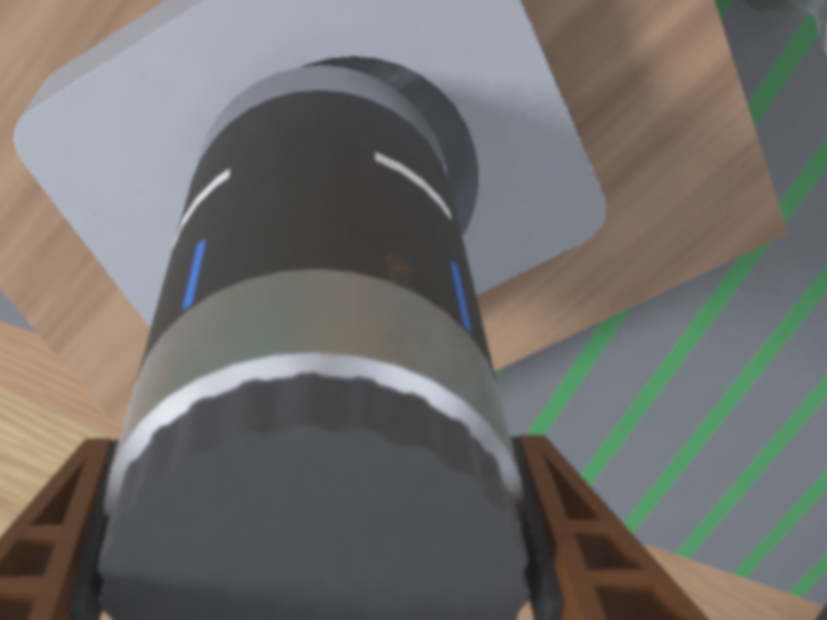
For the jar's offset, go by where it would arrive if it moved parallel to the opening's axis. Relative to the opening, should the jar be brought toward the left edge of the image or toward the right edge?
It should be brought toward the right edge.
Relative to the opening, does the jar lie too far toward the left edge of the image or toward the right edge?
It lies too far toward the left edge.
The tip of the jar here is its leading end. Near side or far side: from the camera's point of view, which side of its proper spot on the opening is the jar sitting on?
Near side
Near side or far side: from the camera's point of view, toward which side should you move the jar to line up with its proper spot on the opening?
Far side
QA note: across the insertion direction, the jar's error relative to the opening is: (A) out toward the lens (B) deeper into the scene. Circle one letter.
A
